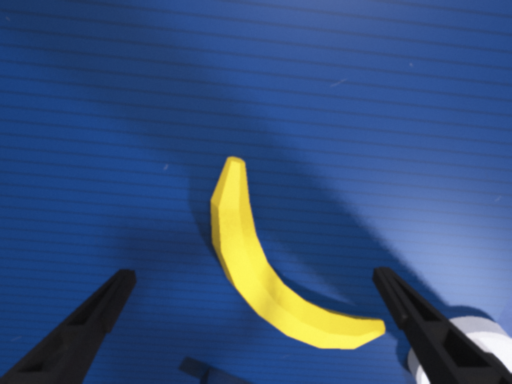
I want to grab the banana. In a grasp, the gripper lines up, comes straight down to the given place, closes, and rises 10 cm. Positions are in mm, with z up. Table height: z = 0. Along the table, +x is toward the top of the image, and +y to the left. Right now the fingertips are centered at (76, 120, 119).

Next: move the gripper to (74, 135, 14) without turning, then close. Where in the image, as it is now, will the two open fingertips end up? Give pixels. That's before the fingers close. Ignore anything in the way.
(168, 177) and (294, 176)

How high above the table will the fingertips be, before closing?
14 mm

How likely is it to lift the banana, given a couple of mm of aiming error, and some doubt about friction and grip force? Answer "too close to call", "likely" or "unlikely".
unlikely

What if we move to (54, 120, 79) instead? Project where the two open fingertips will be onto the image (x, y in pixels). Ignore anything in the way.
(170, 260) and (337, 259)

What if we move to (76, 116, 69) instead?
(180, 211) and (346, 210)
